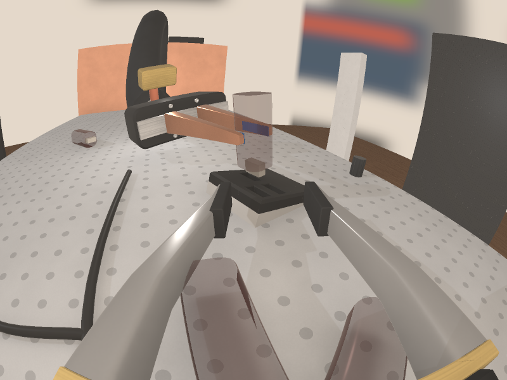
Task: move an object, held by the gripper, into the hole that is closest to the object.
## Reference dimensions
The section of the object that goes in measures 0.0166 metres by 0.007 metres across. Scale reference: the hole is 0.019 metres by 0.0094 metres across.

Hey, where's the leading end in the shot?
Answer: x=255, y=173

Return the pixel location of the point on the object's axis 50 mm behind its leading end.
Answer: x=252, y=114

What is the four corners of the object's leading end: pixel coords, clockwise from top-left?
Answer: x=246, y=171, x=252, y=169, x=264, y=174, x=258, y=177

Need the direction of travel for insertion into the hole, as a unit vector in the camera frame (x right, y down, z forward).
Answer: [-0.20, 0.92, 0.34]

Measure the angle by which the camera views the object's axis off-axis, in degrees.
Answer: 64°

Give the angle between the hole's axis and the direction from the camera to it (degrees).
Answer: 73°

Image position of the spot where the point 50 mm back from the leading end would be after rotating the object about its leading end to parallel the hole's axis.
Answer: x=267, y=114

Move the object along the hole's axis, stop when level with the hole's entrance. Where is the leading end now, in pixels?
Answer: x=254, y=178

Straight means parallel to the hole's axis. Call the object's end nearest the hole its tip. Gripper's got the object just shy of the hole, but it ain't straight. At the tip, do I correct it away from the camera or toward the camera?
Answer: Toward

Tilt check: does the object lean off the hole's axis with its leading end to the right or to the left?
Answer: right

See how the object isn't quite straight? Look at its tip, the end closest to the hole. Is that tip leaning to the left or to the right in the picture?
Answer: Right

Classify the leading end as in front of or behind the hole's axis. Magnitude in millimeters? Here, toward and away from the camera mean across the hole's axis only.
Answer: Can't tell exactly from this view: somewhere between 12.0 mm in front and 1.0 mm behind. A closer look or another angle would help.

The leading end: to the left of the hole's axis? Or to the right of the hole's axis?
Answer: right

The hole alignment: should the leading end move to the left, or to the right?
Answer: left
